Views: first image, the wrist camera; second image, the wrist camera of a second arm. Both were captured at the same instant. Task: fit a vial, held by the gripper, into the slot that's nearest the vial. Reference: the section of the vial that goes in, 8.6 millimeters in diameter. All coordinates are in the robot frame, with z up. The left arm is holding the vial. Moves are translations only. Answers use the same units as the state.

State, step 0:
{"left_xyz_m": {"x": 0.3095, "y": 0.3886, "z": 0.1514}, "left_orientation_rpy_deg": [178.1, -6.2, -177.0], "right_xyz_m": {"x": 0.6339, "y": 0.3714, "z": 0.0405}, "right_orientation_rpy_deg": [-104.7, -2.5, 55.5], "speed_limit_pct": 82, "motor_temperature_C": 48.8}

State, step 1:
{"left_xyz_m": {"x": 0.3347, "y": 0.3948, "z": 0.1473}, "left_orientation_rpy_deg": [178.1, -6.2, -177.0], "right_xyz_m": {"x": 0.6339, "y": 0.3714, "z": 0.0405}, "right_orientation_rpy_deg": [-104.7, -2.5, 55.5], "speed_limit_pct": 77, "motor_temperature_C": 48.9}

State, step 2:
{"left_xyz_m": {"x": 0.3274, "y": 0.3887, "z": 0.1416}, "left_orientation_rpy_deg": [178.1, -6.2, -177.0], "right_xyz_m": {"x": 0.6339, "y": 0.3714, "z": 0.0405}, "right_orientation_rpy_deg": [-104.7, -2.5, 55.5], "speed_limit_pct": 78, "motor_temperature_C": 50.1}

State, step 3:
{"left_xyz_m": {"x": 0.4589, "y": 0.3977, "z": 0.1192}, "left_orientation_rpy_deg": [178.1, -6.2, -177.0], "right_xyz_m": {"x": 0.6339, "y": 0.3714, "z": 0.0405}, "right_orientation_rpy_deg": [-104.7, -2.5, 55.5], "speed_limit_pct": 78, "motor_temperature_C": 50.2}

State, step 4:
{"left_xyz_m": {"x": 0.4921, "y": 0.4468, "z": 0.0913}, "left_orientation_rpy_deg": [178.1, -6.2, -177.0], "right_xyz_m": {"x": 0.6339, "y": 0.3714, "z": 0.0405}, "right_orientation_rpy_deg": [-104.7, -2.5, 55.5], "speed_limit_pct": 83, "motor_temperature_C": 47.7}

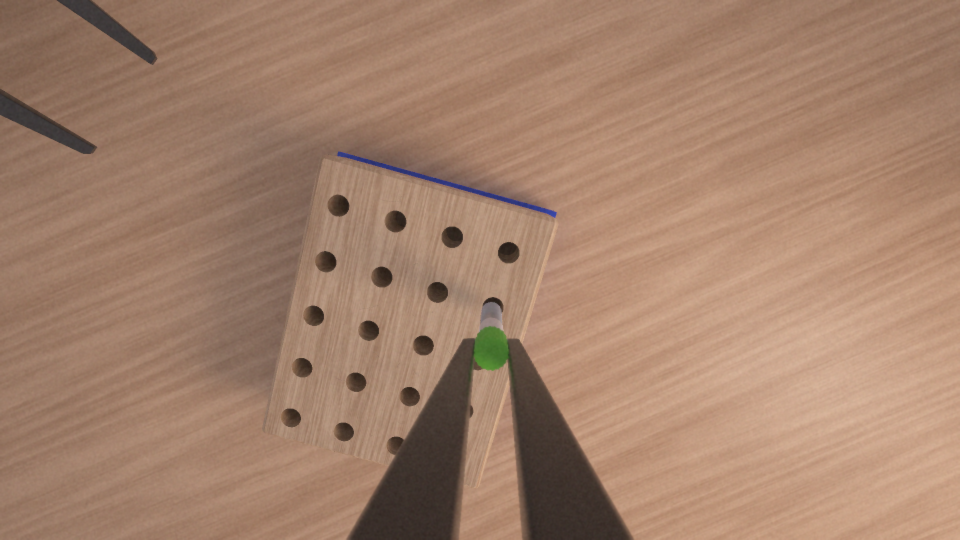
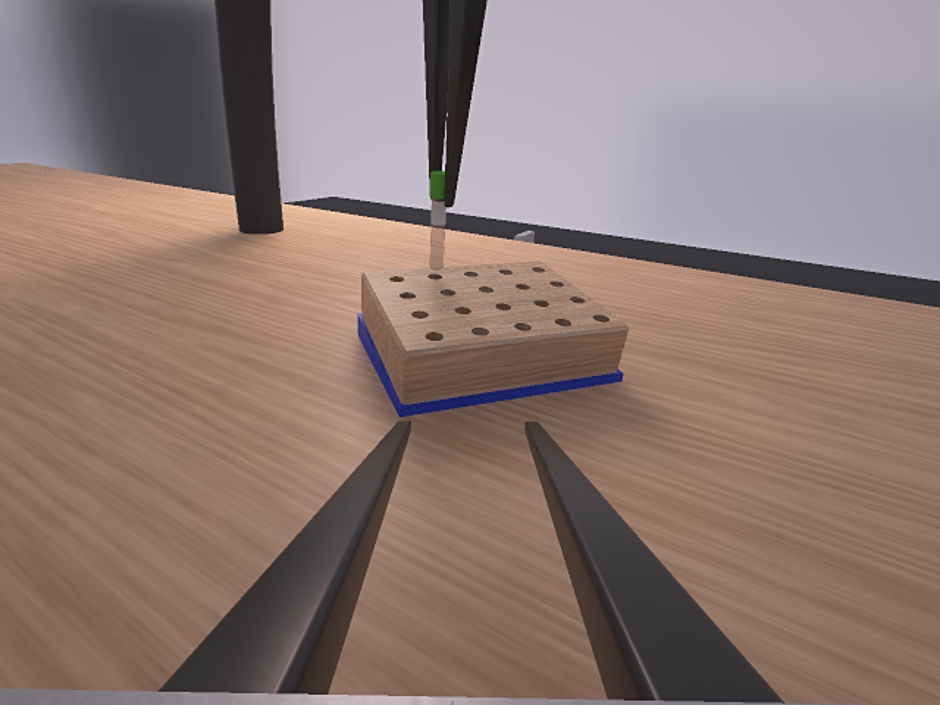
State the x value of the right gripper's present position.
0.6339 m

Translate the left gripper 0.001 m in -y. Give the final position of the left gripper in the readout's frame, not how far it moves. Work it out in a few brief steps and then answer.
Now at {"x": 0.4921, "y": 0.4468, "z": 0.0913}
Move by {"x": 0.0000, "y": -0.0010, "z": 0.0000}
x: 0.4921 + 0.0000 = 0.4921
y: 0.4468 - 0.0010 = 0.4458
z: 0.0913 + 0.0000 = 0.0913
=> {"x": 0.4921, "y": 0.4458, "z": 0.0913}
